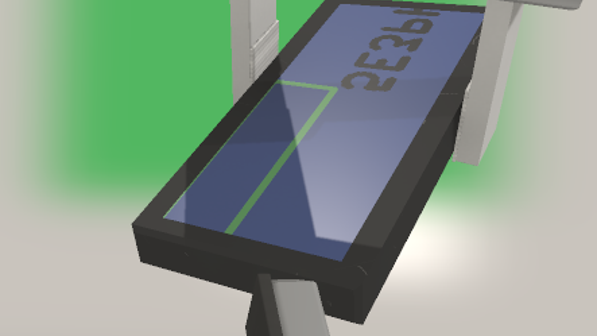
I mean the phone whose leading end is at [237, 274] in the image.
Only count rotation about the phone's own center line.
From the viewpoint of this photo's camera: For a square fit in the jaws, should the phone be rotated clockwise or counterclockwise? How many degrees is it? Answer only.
clockwise, 5°

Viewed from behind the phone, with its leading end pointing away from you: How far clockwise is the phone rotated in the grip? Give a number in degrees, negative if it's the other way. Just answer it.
5

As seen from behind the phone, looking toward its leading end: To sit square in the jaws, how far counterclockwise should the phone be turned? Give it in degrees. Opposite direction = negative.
5

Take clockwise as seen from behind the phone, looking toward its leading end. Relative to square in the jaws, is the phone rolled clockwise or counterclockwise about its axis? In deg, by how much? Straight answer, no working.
clockwise, 5°
